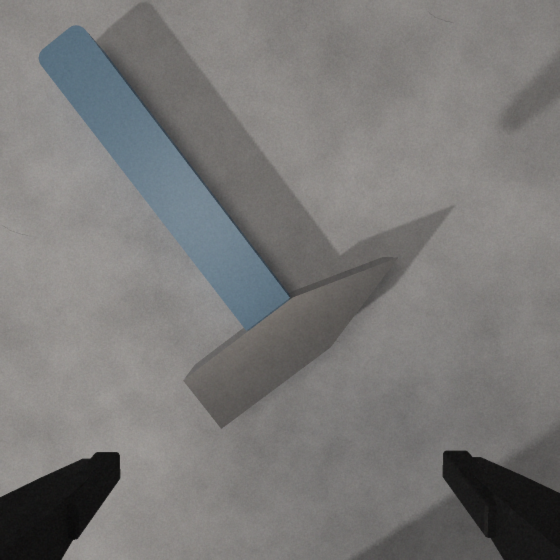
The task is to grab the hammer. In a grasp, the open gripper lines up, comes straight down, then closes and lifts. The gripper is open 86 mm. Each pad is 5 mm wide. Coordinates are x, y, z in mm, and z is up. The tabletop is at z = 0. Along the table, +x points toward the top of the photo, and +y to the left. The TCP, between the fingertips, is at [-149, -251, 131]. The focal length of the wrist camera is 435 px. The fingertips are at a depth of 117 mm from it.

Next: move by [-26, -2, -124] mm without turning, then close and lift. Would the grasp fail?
Yes

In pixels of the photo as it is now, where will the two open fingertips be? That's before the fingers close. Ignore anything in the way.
[206, 401] and [361, 400]
